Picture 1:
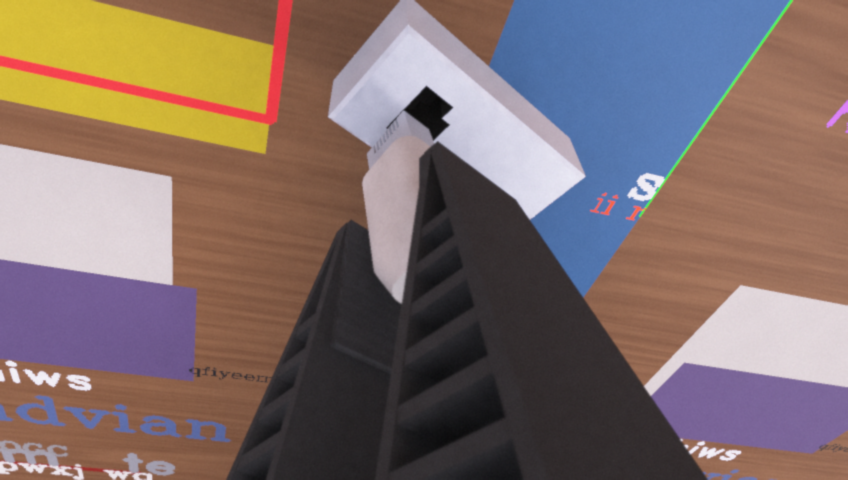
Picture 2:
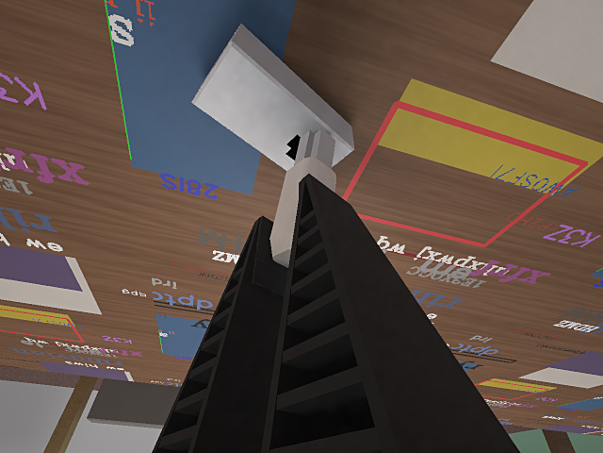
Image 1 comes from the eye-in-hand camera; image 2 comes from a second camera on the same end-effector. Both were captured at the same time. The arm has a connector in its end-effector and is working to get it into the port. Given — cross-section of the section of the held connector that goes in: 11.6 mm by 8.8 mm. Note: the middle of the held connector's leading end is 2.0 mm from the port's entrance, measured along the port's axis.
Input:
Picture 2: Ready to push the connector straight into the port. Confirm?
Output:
No. Tilt the connector's rear end 6.2° right and 7.8° closer to the camera, pivoting on its tip. Move the connector 4 mm left and 4 mm farther from the camera. Then slide it straight in.
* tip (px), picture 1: (397, 141)
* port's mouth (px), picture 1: (419, 117)
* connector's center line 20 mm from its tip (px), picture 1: (410, 190)
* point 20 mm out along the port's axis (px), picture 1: (423, 177)
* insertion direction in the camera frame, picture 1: [-0.04, -0.68, 0.73]
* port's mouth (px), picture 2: (304, 149)
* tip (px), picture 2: (316, 143)
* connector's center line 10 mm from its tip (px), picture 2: (313, 163)
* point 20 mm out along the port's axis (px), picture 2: (301, 186)
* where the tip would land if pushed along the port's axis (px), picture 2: (317, 139)
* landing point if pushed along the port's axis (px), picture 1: (397, 135)

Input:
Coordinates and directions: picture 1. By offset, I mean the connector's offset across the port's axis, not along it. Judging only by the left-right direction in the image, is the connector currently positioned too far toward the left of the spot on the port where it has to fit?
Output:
Yes

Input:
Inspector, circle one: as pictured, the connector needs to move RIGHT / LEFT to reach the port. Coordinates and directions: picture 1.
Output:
Right
